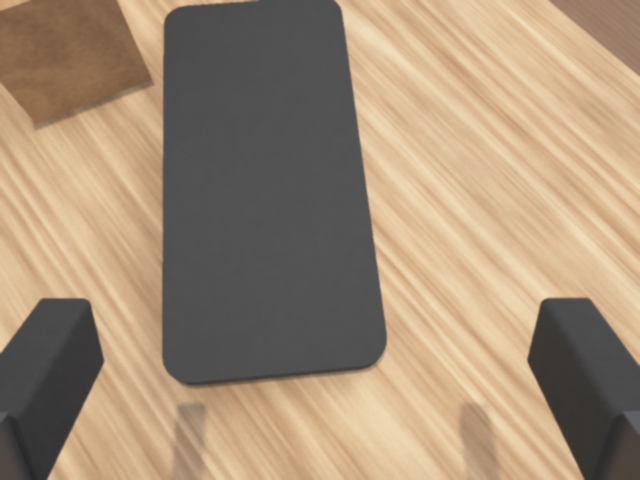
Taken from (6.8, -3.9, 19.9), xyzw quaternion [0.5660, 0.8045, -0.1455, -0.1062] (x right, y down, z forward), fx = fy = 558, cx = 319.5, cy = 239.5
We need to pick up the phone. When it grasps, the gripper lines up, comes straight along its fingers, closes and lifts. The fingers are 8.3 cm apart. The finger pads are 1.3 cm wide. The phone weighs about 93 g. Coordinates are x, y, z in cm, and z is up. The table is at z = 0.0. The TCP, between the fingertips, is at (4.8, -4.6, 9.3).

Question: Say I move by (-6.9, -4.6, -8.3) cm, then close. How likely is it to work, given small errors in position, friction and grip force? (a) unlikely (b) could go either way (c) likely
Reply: c

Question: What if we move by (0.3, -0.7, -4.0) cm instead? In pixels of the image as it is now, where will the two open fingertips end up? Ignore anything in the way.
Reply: (126, 364) and (448, 364)

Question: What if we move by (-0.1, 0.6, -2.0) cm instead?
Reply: (157, 353) and (527, 353)

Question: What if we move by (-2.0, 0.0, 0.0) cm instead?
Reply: (144, 239) and (552, 239)

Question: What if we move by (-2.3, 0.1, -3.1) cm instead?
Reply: (188, 272) and (510, 272)

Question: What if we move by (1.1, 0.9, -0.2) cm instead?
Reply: (116, 404) and (563, 403)
